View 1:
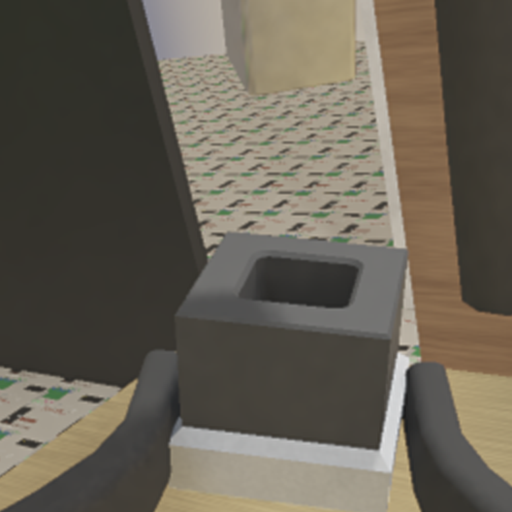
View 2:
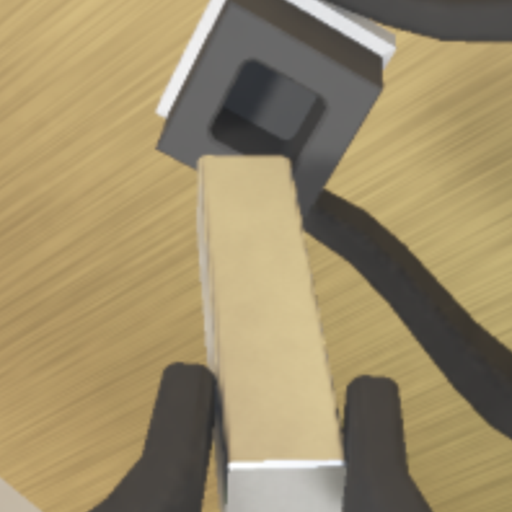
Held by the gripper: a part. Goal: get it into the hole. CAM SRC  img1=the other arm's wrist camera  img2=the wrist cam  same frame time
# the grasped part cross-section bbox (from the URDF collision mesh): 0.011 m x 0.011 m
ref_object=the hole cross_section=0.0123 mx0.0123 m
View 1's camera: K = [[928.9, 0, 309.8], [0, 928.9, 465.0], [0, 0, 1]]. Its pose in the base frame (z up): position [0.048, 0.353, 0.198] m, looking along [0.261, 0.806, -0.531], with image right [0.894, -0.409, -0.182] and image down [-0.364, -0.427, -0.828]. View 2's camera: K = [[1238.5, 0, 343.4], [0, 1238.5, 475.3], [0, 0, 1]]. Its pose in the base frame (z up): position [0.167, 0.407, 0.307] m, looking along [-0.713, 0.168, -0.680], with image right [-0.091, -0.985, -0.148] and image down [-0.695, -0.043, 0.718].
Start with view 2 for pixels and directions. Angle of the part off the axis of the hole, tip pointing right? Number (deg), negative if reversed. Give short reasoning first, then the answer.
Tip at (242, 196)
50 mm back along its center line: (280, 480)
If it were straight, that would be at (199, 427)
The difference has a component of 90.2 px right
At about 11.14 px/mm, that's 90.2 / 11.14 = 8.1 mm
Its back end leans asin(8.1 / 50) = 9° that way, so its tip points left
=> -9
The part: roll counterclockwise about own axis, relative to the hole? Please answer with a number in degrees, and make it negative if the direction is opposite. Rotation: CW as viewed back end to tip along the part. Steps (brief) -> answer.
Across its tip, its midline runs from (197, 195) to (288, 196)
Matched to the hole, that would run from (201, 178) to (282, 213)
So it's rolled about 25° counterclockwise
=> 25
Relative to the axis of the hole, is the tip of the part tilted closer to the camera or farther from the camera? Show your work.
Tip at (242, 196)
50 mm back along its center line: (280, 480)
If it were straight, that would be at (199, 427)
The difference has a component of 44.2 px farther from the camera
At about 9.04 px/mm, that's 44.2 / 9.04 = 4.9 mm
Its back end leans asin(4.9 / 50) = 6° that way, so its tip points closer to the camera
=> Closer
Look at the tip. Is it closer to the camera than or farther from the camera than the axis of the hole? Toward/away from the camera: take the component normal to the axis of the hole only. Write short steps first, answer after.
View 2: tip at (242, 196), hole at (267, 120)
View 1: tip at (289, 66), hole at (300, 277)
Let g be the gap along the axis, d the offset away from view 2's camera, and s the offset to the right in view 2
s ≈ -1.4 mm
In view 2 it looks 9.2 mm out along the axis: 0.35 g + 0.94 d + 0.01 s = 9.2
In view 1 it looks 20.6 mm out along the axis: 0.91 g - 0.06 d - 0.42 s = 20.6
Solving: g = 22.1 mm, d = 1.6 mm
=> Farther
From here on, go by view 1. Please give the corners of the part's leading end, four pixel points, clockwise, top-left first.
(224, 53), (327, 37), (358, 80), (248, 99)
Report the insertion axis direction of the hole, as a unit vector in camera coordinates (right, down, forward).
[-0.03, 0.80, 0.60]
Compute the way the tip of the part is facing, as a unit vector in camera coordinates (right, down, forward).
[0.04, 0.69, 0.73]
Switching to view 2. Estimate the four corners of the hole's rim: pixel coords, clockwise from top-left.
(247, 58), (329, 104), (285, 179), (206, 136)
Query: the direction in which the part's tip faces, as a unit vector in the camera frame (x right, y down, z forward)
[-0.13, -0.68, 0.72]
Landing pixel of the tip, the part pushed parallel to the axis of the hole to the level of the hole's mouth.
(255, 129)
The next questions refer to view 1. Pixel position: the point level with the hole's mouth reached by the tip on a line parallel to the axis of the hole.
(285, 272)
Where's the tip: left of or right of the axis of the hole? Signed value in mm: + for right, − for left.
-1.7
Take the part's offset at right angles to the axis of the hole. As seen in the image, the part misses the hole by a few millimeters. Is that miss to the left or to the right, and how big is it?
To the left, 1.7 mm
